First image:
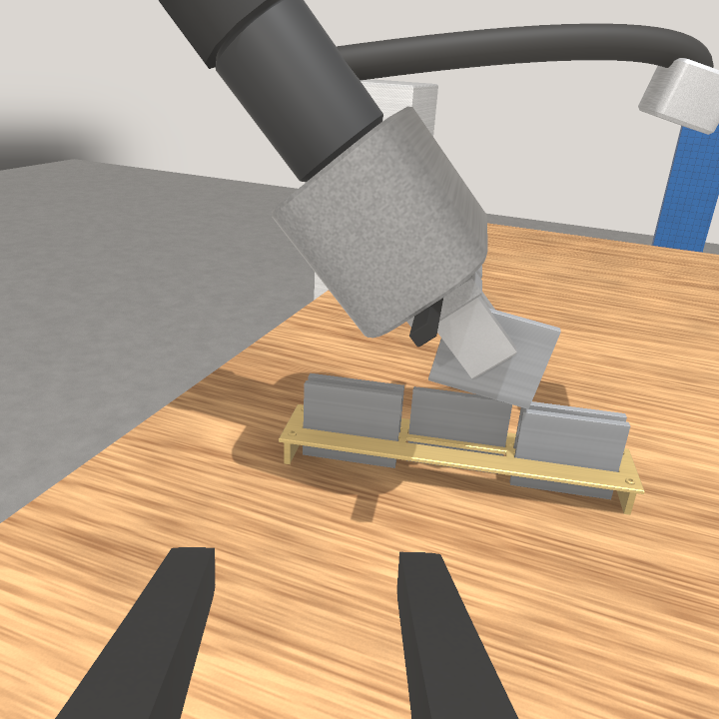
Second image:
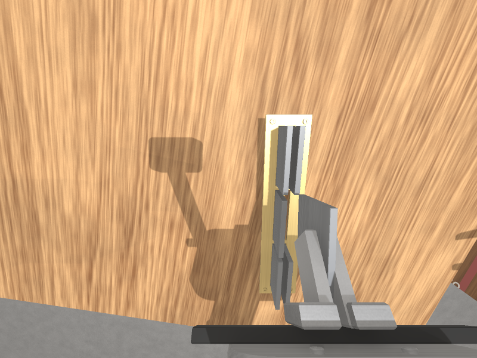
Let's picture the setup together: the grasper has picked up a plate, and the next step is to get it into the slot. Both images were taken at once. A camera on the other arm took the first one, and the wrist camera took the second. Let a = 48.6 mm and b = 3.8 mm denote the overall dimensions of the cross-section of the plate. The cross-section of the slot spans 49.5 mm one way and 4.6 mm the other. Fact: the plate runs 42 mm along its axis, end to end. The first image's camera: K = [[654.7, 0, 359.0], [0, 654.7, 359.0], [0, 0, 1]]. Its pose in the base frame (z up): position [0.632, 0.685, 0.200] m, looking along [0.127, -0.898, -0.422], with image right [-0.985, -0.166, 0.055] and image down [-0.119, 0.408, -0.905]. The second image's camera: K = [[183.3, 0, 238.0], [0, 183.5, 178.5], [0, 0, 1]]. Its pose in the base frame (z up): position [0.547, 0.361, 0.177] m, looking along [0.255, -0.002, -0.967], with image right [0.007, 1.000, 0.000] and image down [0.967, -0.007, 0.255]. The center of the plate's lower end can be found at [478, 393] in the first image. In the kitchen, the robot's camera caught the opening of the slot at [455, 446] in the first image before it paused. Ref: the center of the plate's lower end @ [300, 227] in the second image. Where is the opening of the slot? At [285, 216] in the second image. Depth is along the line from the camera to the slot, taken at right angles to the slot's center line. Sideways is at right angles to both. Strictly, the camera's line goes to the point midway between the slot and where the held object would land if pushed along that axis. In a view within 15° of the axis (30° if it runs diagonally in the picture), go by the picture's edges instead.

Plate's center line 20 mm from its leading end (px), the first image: [491, 356]
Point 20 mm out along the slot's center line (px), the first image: [460, 411]
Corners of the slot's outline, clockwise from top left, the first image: [407, 437], [506, 451], [506, 456], [406, 442]
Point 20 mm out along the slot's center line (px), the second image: [292, 227]
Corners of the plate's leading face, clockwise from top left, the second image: [298, 194], [303, 194], [302, 259], [297, 259]
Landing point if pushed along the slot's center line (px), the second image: [288, 209]
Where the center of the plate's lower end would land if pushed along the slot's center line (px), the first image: [469, 450]
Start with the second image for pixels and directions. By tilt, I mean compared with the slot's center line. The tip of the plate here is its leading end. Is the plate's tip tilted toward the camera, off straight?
No.
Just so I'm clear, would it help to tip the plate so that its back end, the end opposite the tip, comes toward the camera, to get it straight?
No
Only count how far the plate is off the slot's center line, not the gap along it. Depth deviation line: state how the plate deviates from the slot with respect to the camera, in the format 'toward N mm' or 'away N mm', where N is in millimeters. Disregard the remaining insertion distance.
toward 4.7 mm
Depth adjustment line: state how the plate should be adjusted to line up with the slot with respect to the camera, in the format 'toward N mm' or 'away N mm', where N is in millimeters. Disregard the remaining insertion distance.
away 4.7 mm
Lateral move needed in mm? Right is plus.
-5.3 mm
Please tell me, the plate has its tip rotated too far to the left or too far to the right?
Too far to the left.
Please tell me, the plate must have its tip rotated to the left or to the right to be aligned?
To the right.
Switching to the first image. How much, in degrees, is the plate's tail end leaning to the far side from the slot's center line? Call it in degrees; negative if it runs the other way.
-2
